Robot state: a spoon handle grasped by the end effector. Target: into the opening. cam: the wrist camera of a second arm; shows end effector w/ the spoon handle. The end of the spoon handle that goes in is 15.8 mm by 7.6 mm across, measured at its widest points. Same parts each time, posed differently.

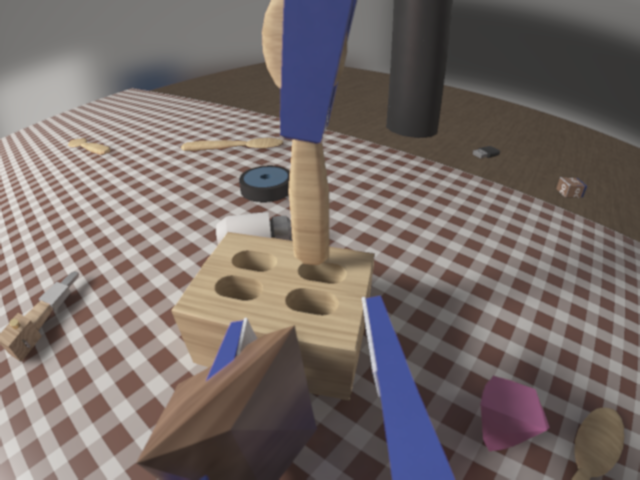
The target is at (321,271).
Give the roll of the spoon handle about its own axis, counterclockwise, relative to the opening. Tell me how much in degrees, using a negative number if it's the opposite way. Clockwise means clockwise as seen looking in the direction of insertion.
4

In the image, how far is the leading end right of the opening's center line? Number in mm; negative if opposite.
-4.5

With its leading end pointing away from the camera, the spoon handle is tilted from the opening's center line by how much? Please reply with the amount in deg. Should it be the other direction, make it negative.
3

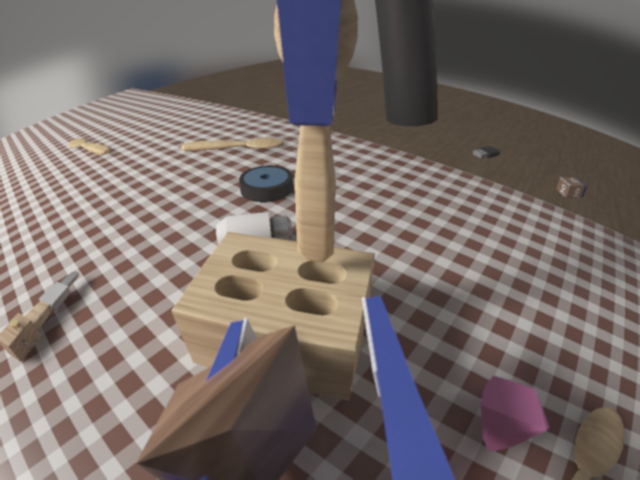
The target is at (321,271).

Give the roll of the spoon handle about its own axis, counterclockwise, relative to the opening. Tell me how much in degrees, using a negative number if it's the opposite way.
0

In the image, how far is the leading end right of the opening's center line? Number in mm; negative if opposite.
-2.7

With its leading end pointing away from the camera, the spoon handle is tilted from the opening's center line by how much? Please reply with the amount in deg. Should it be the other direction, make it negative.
0

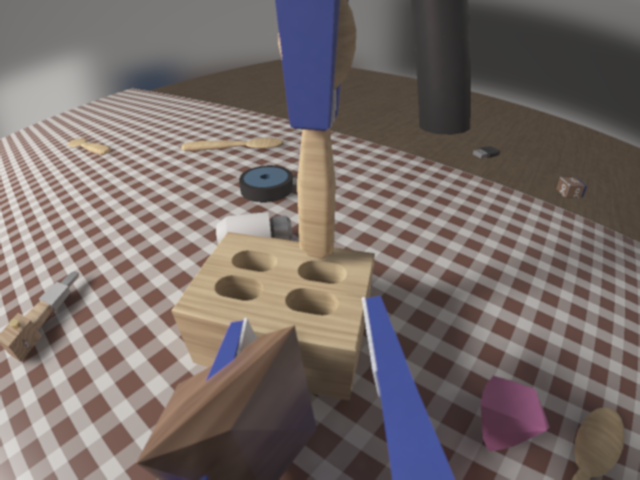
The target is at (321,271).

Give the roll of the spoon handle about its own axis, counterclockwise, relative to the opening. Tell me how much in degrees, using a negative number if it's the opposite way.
-2

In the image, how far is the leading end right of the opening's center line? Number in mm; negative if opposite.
-2.3

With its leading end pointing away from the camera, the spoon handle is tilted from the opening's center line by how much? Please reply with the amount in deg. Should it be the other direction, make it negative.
0

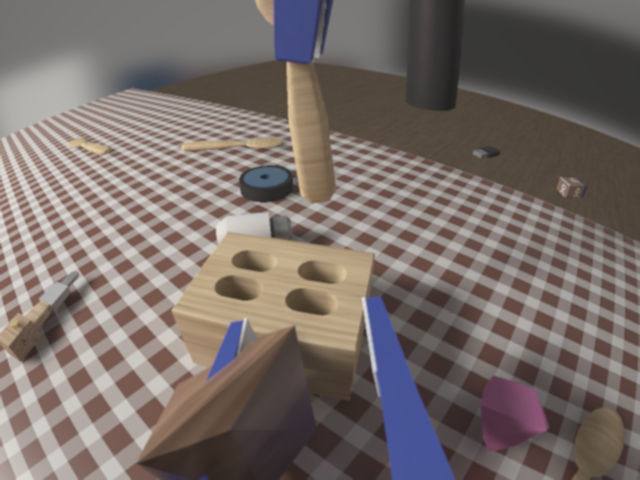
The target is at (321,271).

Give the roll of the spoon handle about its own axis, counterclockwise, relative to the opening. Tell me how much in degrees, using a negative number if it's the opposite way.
16

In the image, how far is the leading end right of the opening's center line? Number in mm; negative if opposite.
-1.1

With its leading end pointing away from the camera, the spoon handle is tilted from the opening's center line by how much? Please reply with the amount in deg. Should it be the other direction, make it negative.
-4
